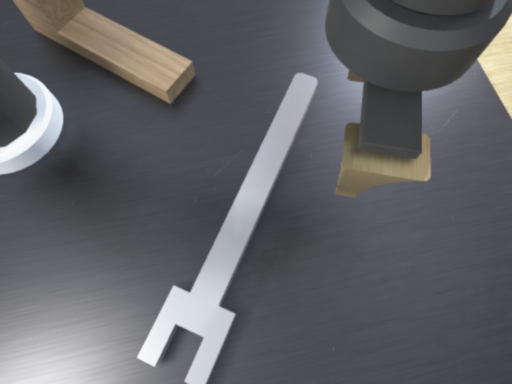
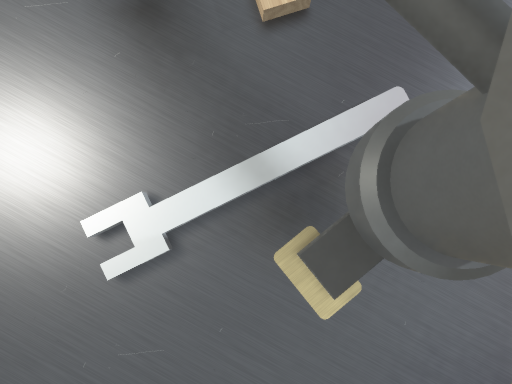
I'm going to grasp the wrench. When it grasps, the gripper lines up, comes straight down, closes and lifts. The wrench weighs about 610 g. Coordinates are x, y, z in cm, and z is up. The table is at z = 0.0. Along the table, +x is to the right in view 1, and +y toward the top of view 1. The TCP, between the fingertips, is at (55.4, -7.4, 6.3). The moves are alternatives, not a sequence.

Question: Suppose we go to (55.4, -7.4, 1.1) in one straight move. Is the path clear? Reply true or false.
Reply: true

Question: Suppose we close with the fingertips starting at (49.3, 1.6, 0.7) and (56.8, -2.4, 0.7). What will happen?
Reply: It swings in the fingers, since they grip too far from its center of mass.

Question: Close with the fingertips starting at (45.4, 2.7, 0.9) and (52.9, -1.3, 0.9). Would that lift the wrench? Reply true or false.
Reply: false

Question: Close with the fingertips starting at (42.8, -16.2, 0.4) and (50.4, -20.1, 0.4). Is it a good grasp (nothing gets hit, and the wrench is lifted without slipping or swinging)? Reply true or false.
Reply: false

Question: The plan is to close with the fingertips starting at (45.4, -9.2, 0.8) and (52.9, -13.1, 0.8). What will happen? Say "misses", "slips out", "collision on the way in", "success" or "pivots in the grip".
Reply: success

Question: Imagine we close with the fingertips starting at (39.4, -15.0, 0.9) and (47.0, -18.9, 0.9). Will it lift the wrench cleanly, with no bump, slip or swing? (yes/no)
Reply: no

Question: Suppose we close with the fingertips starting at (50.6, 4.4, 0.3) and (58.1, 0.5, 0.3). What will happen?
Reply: The fingers miss it, and close on air.

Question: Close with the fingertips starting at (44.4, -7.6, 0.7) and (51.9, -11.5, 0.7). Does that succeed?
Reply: Yes.
